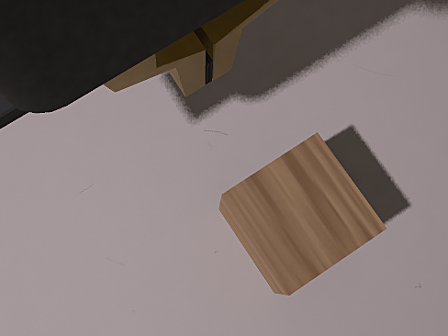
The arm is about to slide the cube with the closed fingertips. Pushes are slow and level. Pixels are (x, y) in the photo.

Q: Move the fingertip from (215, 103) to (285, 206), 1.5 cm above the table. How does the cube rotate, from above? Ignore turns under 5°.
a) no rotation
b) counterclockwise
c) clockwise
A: a

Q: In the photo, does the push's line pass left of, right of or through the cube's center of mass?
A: Through it

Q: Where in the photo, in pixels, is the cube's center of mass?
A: (294, 217)
